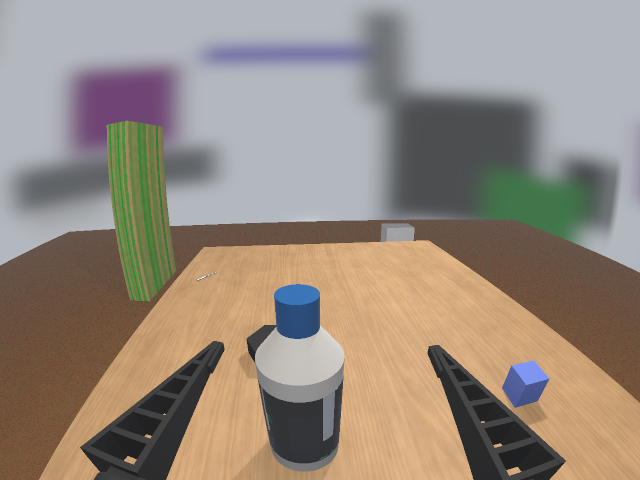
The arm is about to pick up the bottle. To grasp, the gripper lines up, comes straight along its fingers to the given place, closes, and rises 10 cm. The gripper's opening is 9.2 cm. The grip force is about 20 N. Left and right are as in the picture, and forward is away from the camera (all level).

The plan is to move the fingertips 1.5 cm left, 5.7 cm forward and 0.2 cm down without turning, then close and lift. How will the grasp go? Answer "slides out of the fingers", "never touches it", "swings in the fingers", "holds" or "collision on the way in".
holds
